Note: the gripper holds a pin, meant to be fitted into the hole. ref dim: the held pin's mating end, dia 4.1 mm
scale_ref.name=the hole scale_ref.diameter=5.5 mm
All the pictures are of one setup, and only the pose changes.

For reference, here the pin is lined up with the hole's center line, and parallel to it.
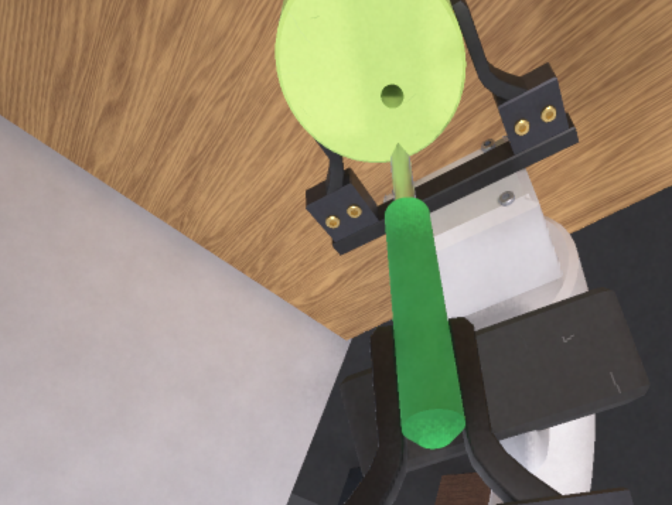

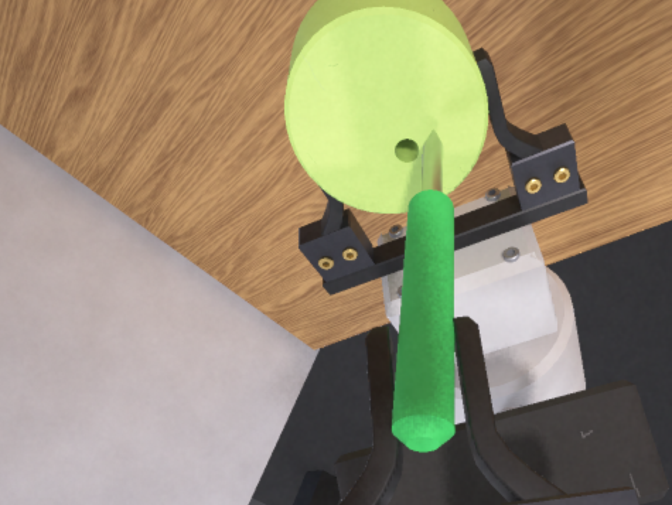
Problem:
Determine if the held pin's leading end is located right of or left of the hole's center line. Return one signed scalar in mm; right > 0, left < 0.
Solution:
6

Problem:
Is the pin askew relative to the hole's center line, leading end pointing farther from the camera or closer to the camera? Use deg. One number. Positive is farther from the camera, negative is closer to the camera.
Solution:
-2

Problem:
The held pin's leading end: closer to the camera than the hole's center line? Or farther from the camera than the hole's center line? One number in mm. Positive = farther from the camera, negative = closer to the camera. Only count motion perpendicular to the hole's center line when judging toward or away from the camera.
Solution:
-6

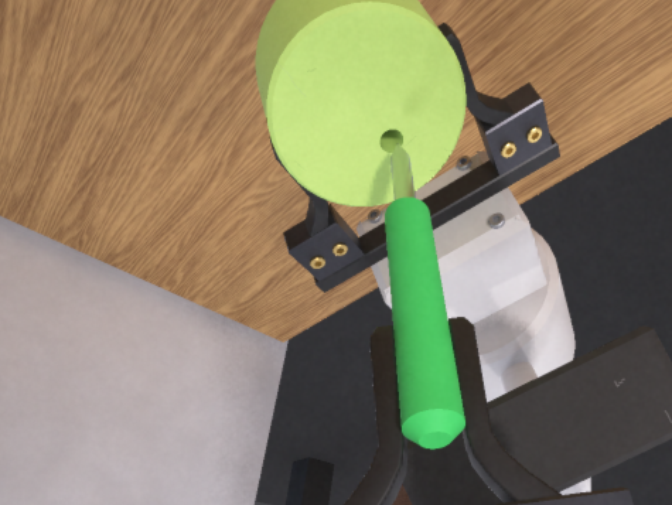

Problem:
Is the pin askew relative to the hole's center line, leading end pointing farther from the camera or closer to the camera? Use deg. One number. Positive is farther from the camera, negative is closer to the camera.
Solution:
7

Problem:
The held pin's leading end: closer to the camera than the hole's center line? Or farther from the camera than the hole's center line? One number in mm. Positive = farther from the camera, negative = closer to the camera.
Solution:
-3

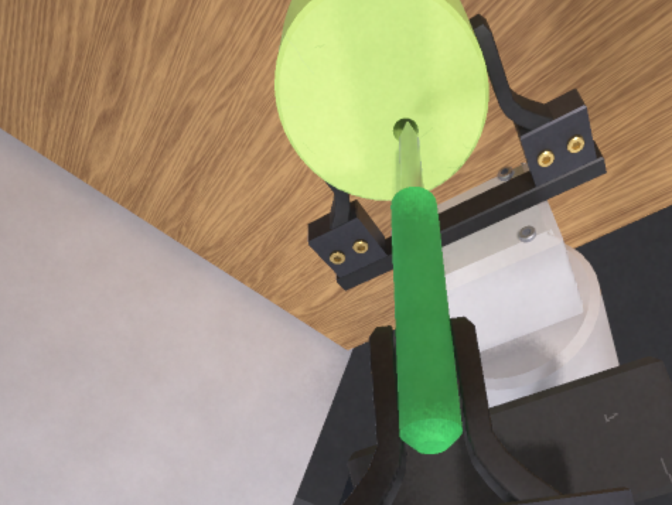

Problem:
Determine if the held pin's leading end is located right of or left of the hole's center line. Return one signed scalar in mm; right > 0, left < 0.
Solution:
1

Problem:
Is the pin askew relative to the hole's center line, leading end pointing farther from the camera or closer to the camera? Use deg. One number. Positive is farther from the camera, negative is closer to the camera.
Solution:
-5

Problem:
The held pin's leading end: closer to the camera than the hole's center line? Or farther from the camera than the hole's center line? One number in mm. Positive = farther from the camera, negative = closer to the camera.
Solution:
-3

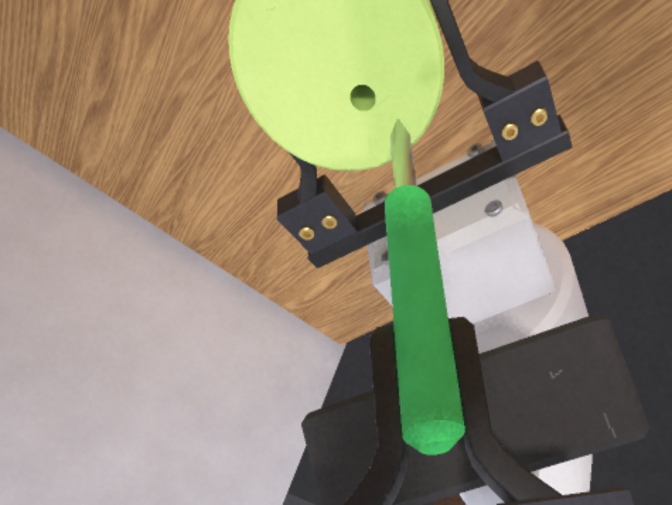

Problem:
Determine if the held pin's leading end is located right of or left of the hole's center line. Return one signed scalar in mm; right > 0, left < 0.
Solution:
7

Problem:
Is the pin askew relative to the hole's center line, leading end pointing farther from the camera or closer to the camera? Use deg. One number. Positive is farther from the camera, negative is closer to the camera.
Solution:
-6

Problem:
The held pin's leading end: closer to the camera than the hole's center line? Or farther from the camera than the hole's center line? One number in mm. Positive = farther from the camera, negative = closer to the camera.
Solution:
0

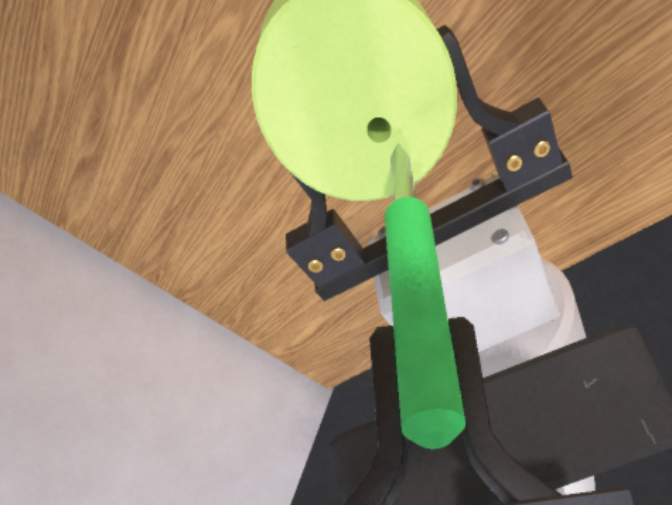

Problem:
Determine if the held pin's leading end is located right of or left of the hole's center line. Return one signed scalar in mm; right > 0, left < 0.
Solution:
3

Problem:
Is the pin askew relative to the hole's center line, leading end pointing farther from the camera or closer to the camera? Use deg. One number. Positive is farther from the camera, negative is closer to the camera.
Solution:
-4

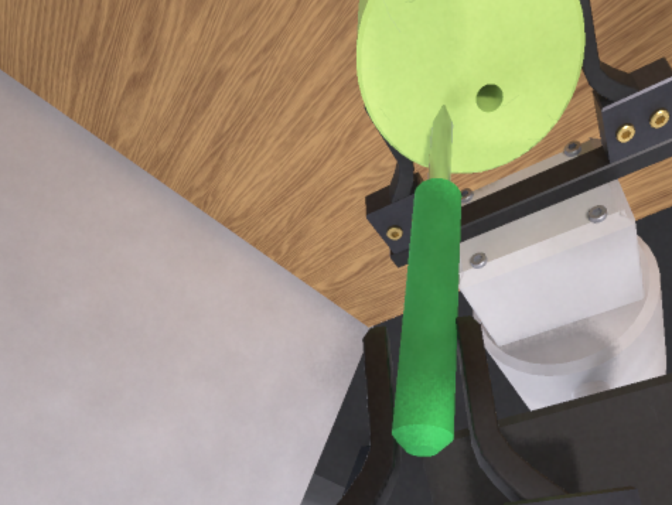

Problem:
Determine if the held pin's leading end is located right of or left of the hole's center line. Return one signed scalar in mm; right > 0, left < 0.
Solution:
-9

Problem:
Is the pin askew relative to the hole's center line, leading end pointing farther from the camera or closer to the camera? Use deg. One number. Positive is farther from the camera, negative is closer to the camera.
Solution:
-5

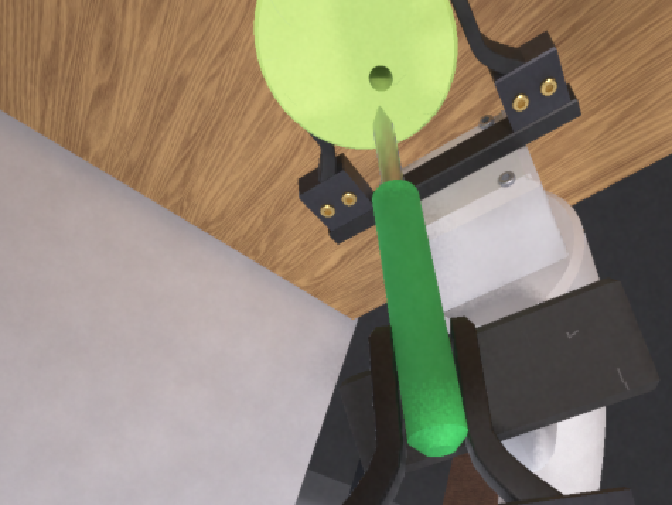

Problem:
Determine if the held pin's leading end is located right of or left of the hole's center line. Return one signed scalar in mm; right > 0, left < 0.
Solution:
-1

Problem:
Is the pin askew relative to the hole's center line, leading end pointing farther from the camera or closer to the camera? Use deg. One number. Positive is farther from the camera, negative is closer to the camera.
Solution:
-6

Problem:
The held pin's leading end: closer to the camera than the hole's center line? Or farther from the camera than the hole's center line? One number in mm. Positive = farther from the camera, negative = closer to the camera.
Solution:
-4
